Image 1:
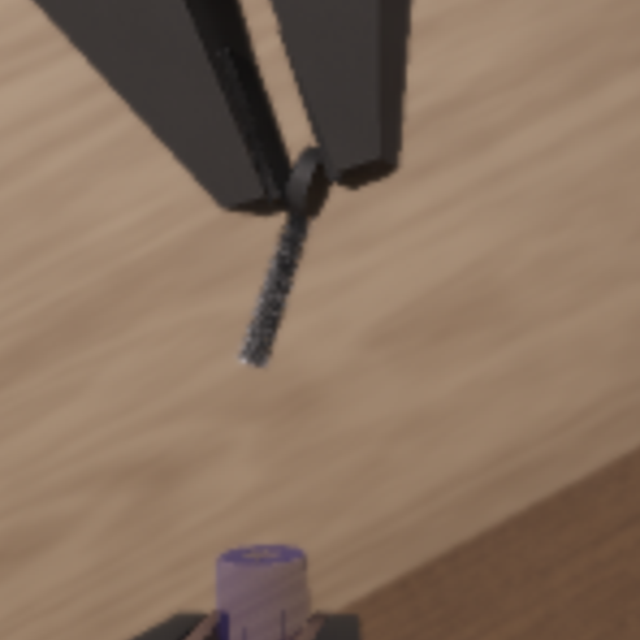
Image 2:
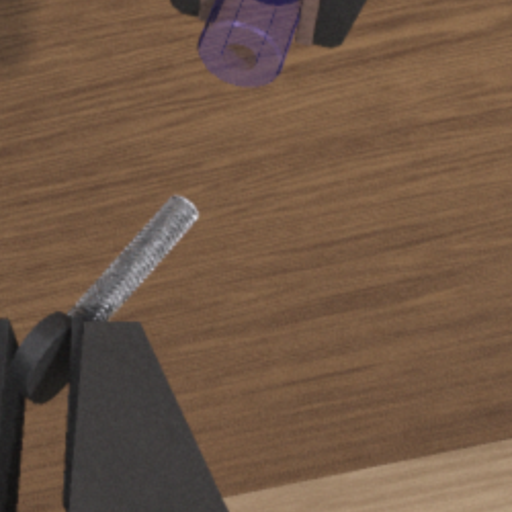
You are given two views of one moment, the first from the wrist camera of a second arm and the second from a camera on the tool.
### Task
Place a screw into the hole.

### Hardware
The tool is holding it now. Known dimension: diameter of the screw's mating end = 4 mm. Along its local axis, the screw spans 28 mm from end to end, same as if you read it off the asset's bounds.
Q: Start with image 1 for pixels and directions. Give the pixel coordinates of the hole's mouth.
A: (262, 554)
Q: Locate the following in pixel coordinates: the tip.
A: (251, 363)
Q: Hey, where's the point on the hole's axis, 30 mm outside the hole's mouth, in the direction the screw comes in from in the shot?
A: (257, 316)
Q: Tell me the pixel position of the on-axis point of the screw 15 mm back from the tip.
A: (289, 248)
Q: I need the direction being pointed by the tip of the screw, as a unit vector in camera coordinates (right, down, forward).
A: [-0.33, 0.94, 0.09]
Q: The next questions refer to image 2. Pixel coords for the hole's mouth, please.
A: (238, 57)
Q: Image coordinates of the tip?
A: (185, 207)
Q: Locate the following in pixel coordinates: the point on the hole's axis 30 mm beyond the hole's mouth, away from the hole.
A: (164, 252)
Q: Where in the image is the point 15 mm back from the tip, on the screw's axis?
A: (101, 302)
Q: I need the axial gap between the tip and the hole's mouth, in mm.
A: 24.3
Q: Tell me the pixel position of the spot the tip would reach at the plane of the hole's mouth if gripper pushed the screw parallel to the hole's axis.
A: (243, 52)
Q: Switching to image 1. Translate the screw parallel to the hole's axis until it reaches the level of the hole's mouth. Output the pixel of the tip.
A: (255, 556)
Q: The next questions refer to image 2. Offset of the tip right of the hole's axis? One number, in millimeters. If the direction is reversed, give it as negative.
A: 0.4
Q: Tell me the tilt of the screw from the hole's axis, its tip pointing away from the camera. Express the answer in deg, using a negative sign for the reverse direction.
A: -4.0
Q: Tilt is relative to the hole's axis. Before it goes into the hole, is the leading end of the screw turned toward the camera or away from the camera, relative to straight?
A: toward
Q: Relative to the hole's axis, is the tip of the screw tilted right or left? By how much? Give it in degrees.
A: 18.5 degrees right
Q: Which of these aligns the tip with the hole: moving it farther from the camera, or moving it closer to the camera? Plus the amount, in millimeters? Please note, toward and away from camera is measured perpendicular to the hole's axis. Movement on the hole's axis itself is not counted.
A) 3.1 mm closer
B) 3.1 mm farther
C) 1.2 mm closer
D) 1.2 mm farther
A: D
